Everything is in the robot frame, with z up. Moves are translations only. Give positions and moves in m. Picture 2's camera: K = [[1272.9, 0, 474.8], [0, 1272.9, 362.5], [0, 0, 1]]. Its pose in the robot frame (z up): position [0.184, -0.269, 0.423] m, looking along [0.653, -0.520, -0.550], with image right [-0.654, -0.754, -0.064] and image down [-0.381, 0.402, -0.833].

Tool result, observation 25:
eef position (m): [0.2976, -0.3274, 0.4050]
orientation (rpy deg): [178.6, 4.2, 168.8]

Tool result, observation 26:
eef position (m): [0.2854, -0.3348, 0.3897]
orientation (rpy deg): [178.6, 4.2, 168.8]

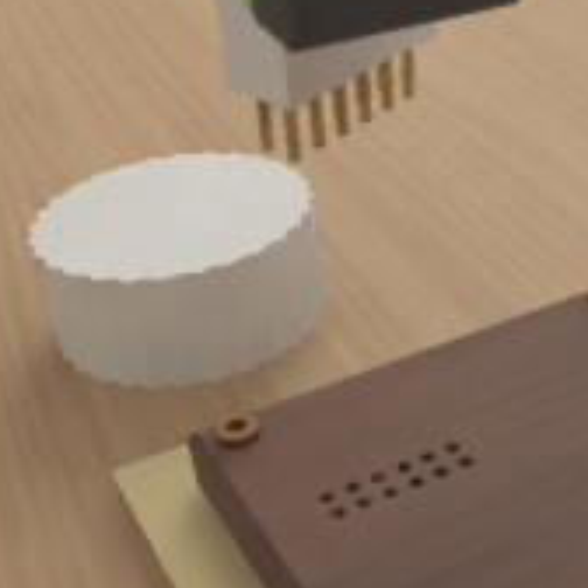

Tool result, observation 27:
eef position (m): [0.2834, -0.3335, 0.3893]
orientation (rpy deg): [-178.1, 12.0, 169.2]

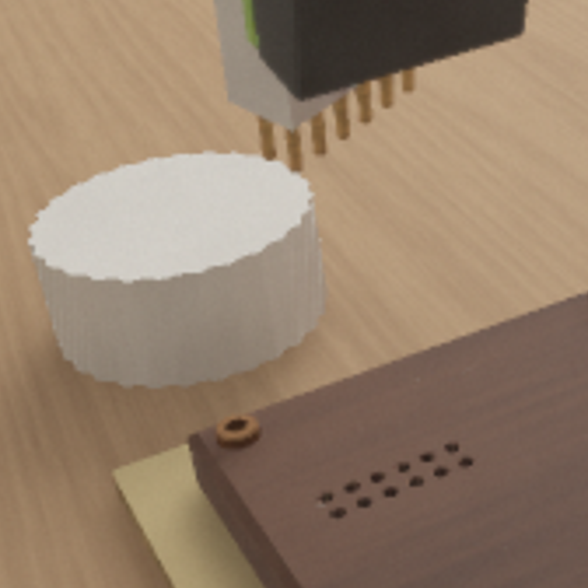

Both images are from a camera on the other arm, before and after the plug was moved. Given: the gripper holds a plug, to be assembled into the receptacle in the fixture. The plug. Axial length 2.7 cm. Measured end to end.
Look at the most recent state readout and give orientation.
[-178.1, 12.0, 169.2]

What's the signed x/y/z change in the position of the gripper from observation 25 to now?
[-0.0142, -0.0061, -0.0157]
